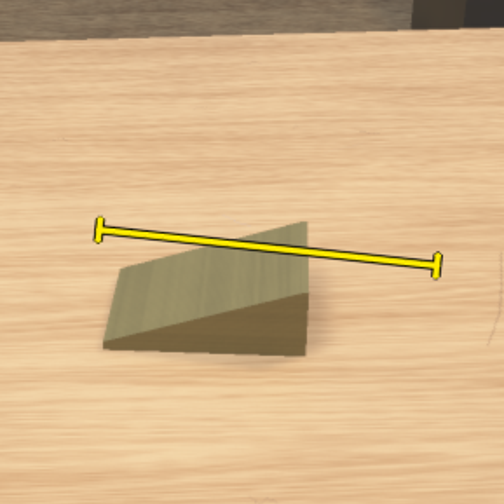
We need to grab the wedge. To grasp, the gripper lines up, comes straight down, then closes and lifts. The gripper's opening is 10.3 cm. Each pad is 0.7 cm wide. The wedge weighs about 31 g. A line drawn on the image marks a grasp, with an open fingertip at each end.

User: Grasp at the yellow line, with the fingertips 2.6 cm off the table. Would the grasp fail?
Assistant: Yes
